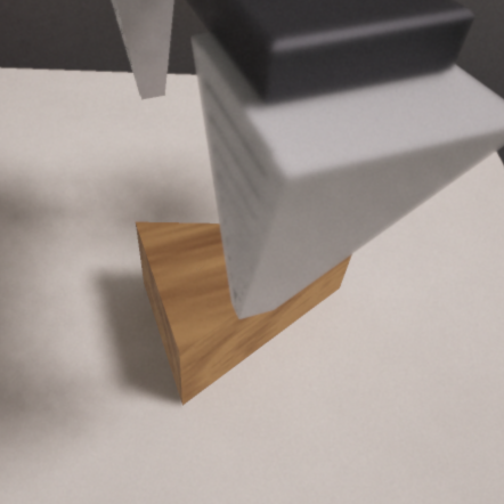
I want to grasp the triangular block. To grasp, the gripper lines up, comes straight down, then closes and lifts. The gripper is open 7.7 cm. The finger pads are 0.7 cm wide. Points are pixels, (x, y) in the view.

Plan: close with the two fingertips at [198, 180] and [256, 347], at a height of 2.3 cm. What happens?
It's held firmly, and lifts cleanly.
